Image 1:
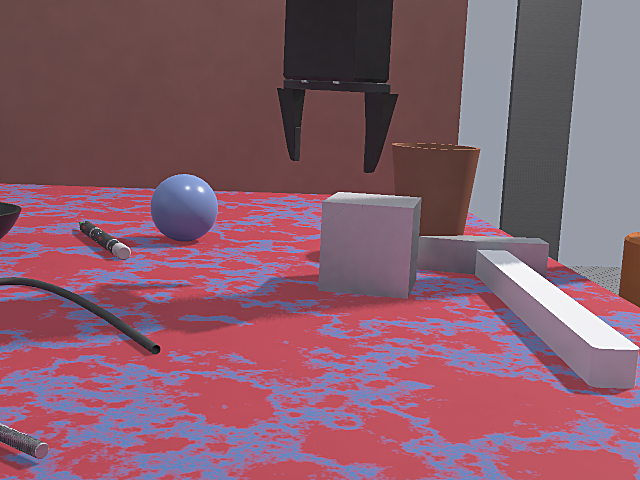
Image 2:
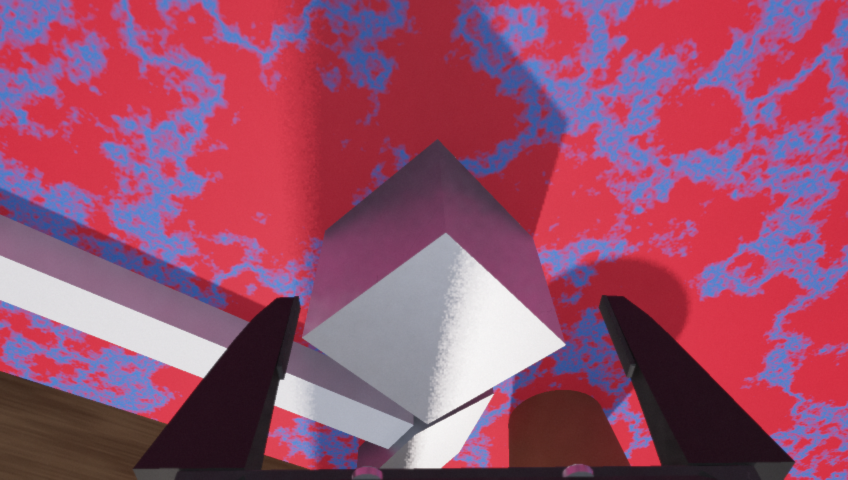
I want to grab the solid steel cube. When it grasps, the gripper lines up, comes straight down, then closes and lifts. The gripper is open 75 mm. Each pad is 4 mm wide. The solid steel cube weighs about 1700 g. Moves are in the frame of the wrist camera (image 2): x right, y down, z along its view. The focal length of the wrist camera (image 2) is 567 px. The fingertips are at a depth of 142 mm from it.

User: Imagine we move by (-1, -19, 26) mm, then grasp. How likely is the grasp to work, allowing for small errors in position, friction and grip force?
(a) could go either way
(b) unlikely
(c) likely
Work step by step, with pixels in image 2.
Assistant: Open fingertips: (316, 228) and (570, 228)
Their height above the table: 51 mm
Way in: clear.
The fingers overlap it by 9 mm from their tips.
They meet a corner or a slope.
That's too steep for friction to hold.
Answer: b
